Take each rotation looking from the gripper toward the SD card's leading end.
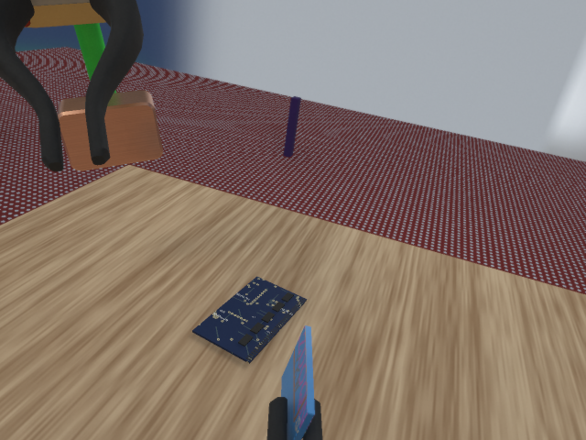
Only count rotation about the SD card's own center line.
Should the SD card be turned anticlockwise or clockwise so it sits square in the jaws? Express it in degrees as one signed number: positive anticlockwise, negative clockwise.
+18.4

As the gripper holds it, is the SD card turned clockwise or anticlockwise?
clockwise
